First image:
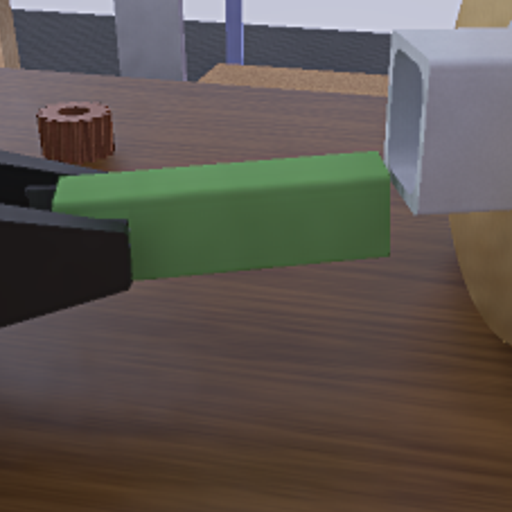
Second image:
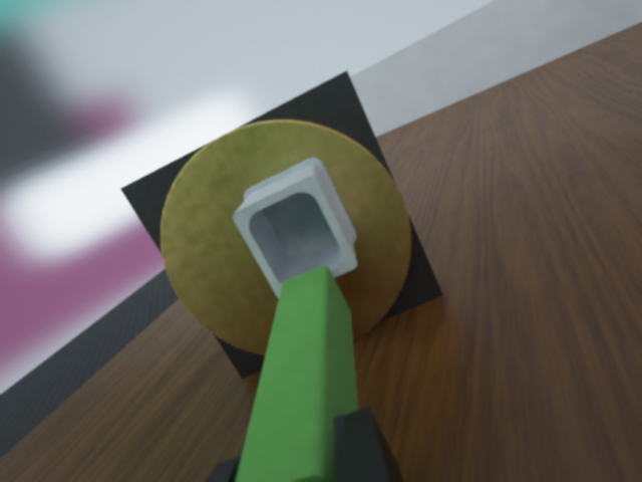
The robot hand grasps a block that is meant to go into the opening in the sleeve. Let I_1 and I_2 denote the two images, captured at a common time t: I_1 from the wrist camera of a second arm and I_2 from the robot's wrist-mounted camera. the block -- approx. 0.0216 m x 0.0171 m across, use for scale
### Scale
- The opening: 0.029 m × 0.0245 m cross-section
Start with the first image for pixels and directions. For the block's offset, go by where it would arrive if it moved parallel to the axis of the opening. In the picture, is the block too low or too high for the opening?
It's too low in the picture.

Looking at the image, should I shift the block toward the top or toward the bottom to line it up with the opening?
Shift it toward the top of the image.

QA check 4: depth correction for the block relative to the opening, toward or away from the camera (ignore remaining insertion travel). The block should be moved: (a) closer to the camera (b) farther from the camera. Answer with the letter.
a

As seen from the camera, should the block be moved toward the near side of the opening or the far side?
near

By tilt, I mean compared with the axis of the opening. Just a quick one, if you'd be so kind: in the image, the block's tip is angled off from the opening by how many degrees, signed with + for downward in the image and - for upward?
-2.1°

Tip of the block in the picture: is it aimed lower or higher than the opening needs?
higher

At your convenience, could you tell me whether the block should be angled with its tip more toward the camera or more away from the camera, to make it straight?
Away

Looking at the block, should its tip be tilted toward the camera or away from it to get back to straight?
away

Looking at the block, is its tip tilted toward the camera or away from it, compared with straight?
toward
